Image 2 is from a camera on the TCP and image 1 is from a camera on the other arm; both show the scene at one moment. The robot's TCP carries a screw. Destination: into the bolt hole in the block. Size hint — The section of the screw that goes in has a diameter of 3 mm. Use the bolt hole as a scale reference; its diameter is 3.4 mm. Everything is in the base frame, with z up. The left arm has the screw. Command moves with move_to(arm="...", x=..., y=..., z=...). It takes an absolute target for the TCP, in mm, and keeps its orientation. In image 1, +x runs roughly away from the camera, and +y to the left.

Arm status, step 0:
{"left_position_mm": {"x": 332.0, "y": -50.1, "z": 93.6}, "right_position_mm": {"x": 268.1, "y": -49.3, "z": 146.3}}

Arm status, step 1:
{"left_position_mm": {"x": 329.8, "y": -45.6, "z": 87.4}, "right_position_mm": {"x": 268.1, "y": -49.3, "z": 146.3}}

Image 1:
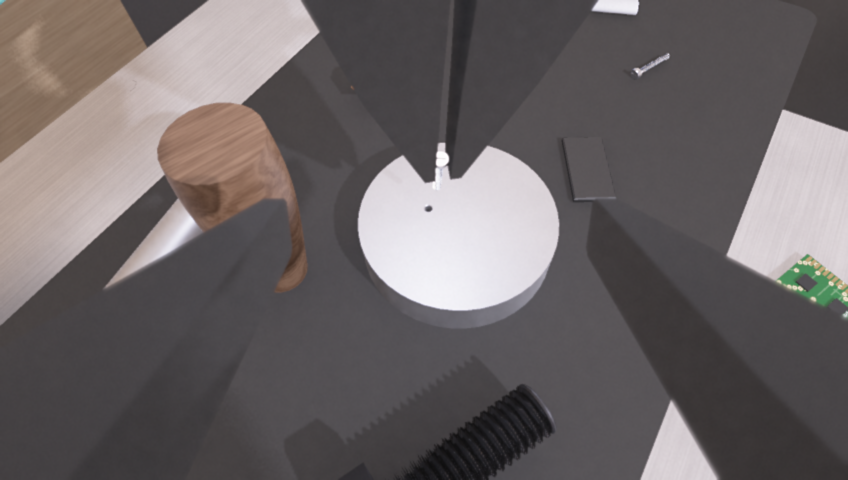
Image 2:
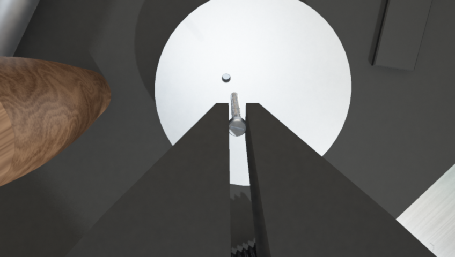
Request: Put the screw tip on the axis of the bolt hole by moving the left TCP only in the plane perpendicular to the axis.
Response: move_to(arm="left", x=333.7, y=-41.6, z=87.4)

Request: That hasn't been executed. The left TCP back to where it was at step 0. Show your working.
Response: Now at {"x": 329.8, "y": -45.6, "z": 87.4}
Move by {"x": 2.2, "y": -4.5, "z": 6.2}
x: 329.8 + 2.2 = 332.0
y: -45.6 - 4.5 = -50.1
z: 87.4 + 6.2 = 93.6
Answer: move_to(arm="left", x=332.0, y=-50.1, z=93.6)

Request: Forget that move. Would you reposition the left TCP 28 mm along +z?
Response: move_to(arm="left", x=329.8, y=-45.6, z=115.4)
